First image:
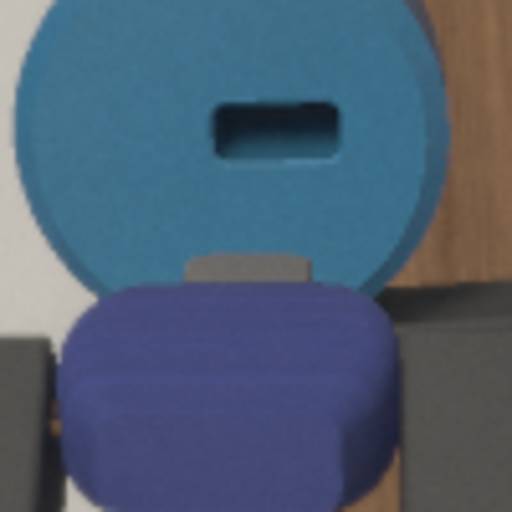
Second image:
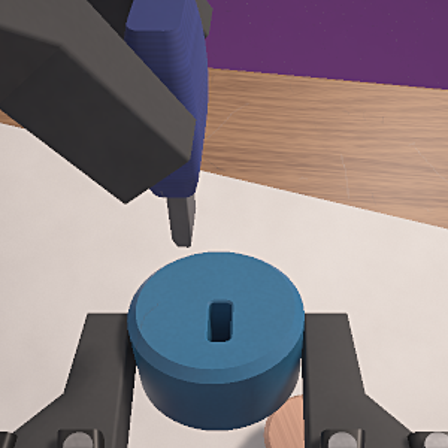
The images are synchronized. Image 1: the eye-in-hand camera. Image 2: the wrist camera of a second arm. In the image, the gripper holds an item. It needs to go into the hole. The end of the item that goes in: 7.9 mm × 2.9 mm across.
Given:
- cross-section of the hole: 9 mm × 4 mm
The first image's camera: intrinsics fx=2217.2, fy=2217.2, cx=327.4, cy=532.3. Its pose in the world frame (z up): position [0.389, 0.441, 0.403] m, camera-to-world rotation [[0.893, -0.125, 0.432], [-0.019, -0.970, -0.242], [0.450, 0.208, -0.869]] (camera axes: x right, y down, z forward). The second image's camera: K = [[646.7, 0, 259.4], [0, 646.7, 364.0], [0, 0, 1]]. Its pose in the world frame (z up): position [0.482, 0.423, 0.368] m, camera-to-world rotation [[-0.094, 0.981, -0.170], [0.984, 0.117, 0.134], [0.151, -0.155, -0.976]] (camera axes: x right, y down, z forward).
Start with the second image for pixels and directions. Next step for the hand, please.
Shift the item 4 mm to the right and 1 mm nearer to the camera. Then guide it straight in.
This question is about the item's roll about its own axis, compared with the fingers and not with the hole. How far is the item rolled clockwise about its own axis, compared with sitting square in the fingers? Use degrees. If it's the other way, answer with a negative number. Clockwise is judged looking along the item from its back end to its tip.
0
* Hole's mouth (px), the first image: [276, 133]
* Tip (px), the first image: [252, 269]
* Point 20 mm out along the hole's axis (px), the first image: [263, 213]
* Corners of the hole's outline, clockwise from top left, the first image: [211, 107], [339, 103], [341, 159], [214, 163]
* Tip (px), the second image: [185, 234]
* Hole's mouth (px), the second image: [219, 320]
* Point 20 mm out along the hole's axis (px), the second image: [212, 229]
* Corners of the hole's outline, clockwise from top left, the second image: [208, 301], [231, 301], [230, 340], [206, 340]
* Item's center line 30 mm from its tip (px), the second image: [161, 30]
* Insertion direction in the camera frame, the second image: [0.00, 0.61, 0.79]
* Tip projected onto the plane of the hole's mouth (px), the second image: [195, 316]
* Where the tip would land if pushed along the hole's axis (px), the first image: [265, 192]
